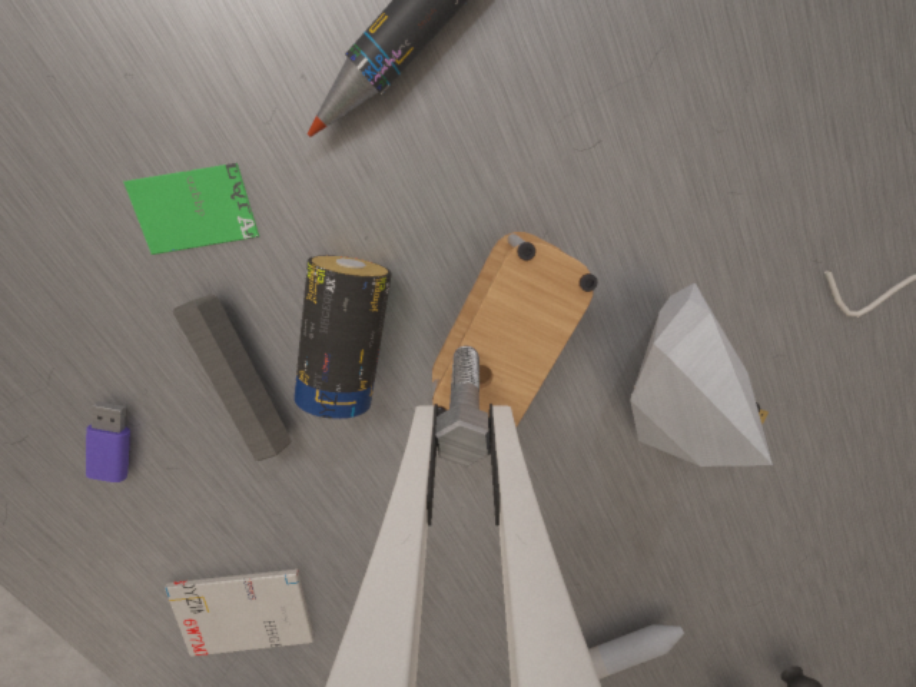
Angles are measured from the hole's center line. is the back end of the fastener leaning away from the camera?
yes
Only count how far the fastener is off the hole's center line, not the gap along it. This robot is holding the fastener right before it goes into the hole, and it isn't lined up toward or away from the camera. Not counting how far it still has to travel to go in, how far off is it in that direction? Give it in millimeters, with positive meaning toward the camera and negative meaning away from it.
+13 mm
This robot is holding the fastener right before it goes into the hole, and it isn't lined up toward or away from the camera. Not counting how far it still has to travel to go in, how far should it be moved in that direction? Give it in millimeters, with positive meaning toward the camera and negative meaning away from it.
-13 mm
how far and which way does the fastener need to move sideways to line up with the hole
4 mm right
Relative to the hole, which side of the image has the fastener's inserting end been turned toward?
Right
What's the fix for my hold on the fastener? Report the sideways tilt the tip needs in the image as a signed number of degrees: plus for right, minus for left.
-7.2°
